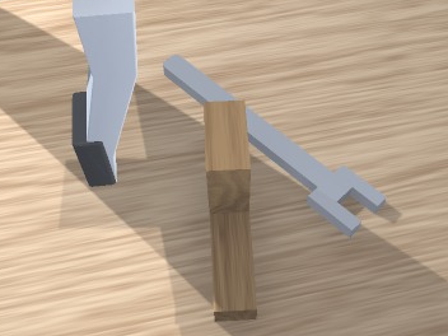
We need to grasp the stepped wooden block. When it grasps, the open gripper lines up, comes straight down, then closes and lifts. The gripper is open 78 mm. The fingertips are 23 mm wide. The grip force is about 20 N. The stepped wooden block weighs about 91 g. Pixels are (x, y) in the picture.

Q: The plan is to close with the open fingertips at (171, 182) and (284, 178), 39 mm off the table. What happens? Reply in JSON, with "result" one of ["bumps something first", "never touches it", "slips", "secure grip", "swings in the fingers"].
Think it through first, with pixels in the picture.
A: Way in: clear.
The fingers overlap it by 30 mm from their tips.
Width at the pads: 28 mm
Once gripped, the pads press on it head-on.
Weight: about 91 g
Center of mass: (228, 190), 1 mm horizontally from the middle of where it's gripped
The pads can hold that.
Answer: {"result": "secure grip"}
